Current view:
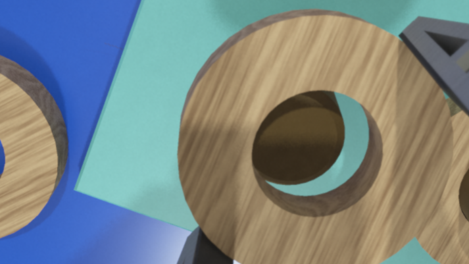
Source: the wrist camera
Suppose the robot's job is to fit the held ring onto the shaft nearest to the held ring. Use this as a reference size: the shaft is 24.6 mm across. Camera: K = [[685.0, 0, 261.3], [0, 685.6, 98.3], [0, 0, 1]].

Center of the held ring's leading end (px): (308, 138)
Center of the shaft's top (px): (290, 138)
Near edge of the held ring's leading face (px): (288, 10)
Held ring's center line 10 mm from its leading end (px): (316, 153)
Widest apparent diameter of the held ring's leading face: 258 px
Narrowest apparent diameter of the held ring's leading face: 243 px
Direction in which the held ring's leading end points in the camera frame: [-0.09, -0.23, 0.97]
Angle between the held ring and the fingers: 7 degrees
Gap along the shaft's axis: 8.6 mm
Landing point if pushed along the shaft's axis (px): (305, 123)
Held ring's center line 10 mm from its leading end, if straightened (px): (312, 157)
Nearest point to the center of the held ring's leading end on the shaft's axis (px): (291, 154)
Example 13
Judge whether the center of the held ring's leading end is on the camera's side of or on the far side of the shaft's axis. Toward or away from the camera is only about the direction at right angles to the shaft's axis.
Camera's side
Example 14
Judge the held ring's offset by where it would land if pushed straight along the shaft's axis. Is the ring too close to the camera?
Yes.
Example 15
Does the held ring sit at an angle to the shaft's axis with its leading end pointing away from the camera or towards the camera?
Away
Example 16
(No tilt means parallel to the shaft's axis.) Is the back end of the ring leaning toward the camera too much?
Yes
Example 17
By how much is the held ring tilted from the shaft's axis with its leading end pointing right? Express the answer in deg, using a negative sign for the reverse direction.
-6
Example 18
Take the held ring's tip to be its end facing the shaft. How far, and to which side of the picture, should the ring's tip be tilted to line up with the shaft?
6° to the right
